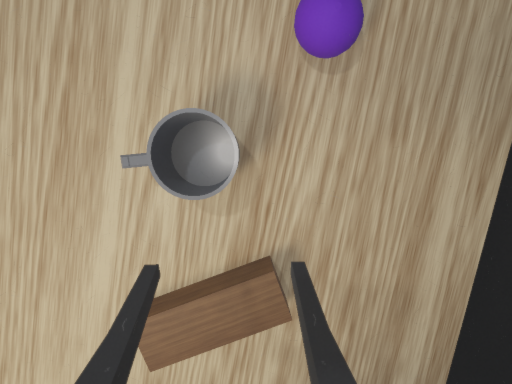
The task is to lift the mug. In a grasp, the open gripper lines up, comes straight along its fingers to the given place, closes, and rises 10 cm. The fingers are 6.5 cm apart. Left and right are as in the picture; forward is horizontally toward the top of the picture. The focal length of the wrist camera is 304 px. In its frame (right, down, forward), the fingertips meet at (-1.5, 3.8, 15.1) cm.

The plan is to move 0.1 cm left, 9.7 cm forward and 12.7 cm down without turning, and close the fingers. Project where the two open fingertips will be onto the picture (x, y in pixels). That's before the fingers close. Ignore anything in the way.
(194, 105) and (269, 104)

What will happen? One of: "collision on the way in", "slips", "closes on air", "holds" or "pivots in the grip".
collision on the way in

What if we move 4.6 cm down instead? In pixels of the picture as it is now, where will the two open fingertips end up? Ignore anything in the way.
(179, 241) and (280, 239)

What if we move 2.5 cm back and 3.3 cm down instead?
(176, 287) and (282, 284)

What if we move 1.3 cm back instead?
(160, 295) and (290, 292)

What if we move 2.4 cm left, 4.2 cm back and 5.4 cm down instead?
(149, 297) and (244, 295)

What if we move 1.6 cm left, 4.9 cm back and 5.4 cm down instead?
(160, 306) and (255, 304)

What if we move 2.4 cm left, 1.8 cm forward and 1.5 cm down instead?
(119, 227) and (242, 225)

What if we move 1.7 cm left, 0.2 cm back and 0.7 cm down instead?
(130, 267) and (256, 265)

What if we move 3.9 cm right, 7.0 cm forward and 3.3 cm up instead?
(234, 116) and (413, 116)
